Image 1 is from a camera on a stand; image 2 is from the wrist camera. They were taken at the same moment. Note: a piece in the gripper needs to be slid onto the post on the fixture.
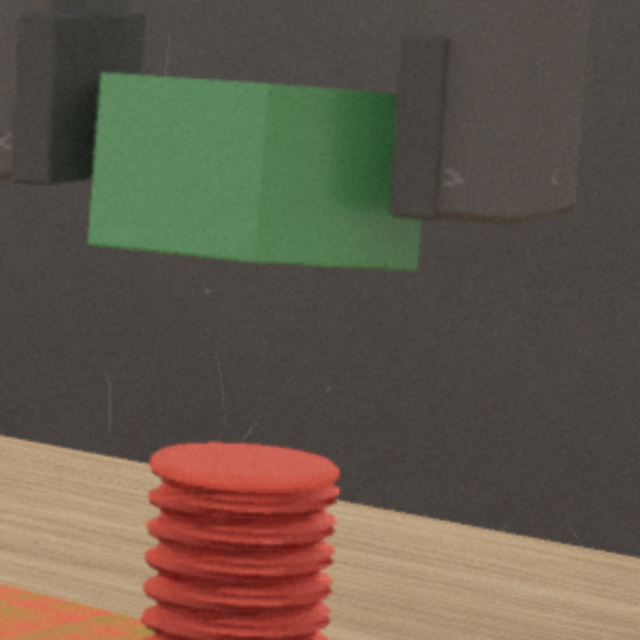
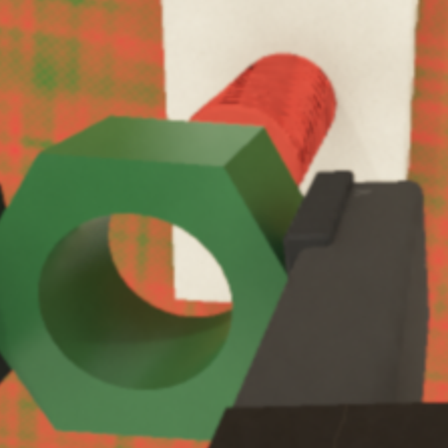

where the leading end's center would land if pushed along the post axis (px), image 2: (236, 180)
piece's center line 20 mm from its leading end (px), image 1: (262, 88)
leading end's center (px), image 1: (248, 253)
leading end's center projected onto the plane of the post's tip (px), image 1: (236, 462)
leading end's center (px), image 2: (189, 243)
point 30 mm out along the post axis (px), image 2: (178, 240)
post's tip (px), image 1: (244, 459)
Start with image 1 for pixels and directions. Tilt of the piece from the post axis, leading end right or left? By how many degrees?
left, 1°
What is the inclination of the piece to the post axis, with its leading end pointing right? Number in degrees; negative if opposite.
-1
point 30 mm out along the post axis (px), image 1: (259, 218)
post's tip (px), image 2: (235, 167)
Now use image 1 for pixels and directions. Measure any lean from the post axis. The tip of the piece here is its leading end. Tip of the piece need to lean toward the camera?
No
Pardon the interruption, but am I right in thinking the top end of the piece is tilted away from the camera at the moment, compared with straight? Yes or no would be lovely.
Yes
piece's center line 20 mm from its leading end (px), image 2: (136, 303)
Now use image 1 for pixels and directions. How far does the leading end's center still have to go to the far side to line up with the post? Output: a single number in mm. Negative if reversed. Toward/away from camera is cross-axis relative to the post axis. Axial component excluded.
2.3
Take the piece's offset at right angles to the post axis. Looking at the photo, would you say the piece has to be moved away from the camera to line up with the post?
Yes
